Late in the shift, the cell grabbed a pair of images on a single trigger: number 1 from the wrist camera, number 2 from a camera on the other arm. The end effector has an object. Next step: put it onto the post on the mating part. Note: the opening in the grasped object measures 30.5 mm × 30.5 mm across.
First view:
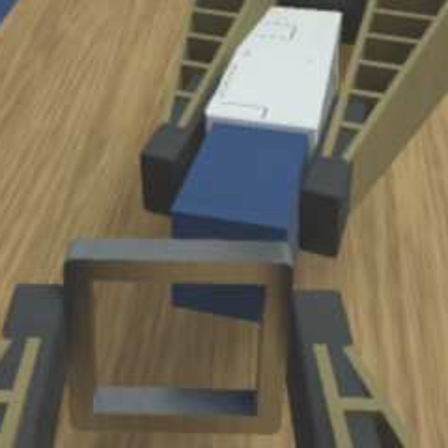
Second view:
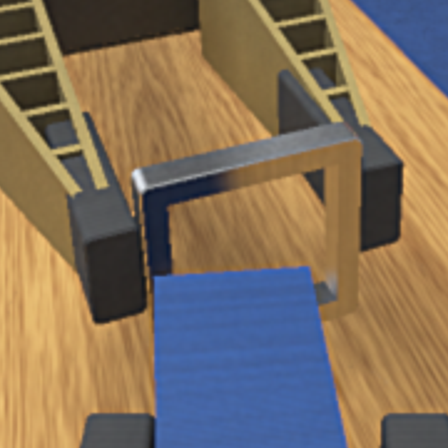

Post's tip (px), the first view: (226, 269)
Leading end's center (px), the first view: (177, 326)
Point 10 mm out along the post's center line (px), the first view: (216, 302)
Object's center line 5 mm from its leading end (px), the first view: (176, 347)
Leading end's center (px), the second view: (258, 256)
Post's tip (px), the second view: (232, 328)
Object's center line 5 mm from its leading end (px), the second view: (248, 239)
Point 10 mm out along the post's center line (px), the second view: (227, 284)
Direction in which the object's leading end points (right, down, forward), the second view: [0.36, 0.40, -0.84]
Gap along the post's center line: 17.0 mm
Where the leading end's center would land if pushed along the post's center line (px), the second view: (269, 329)
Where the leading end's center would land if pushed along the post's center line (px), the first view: (199, 267)
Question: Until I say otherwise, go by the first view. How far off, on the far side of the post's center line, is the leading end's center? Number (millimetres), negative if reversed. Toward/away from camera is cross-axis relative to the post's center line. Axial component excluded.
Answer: 2.2
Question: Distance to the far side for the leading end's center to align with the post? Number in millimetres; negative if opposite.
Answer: -2.2
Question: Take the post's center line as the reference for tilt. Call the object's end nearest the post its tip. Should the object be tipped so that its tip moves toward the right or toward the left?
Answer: Its tip should move toward the right.
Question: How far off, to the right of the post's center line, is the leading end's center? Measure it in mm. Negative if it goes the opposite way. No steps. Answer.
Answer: -5.5
